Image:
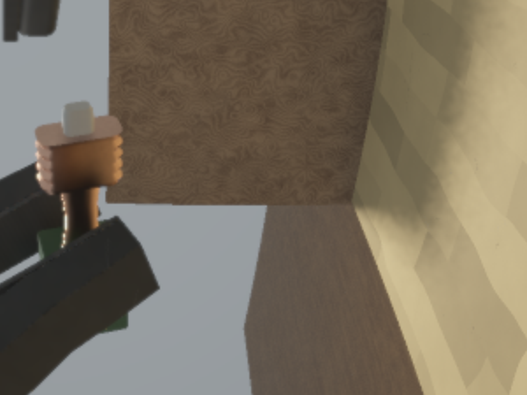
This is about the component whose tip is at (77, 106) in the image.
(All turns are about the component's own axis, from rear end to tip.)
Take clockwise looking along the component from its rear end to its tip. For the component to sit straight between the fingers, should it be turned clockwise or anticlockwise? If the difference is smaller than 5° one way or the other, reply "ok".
Clockwise

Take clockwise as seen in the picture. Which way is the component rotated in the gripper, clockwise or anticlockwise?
Clockwise

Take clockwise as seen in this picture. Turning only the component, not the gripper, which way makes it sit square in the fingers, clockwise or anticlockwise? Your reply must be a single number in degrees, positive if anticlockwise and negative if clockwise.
+12
